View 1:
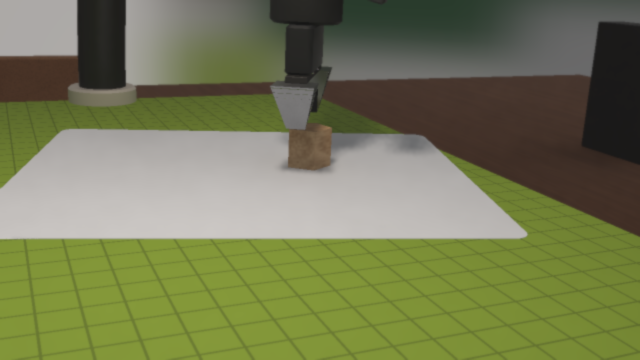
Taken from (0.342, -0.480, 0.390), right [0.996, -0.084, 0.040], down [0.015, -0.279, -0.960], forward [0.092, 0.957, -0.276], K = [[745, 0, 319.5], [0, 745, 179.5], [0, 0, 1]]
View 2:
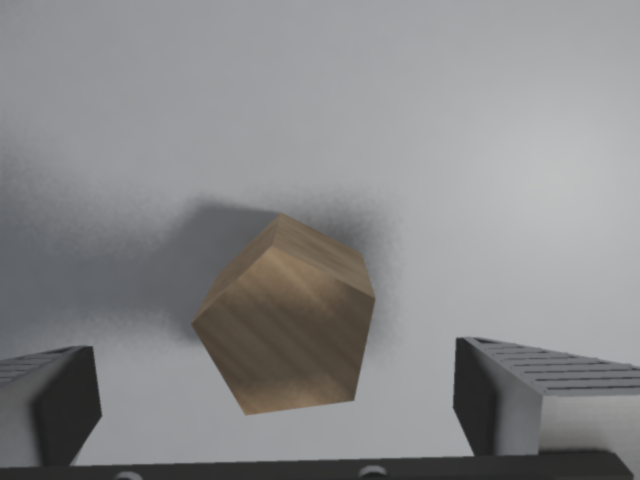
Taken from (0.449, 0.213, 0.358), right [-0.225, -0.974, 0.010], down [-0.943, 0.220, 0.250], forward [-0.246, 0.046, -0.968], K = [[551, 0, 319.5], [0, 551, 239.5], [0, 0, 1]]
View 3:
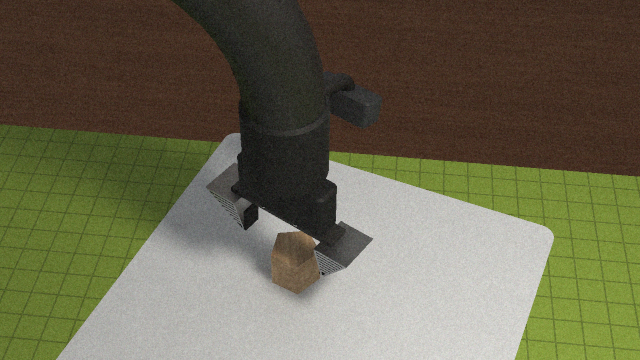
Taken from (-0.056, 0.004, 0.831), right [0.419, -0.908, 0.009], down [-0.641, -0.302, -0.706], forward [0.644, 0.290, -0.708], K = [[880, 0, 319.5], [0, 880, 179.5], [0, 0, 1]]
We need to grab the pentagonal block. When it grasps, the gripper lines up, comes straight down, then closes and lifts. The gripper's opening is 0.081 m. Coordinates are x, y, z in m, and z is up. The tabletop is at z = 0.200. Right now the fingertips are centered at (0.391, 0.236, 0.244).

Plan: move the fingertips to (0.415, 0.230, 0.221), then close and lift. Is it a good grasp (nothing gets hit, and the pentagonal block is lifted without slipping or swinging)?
Yes.
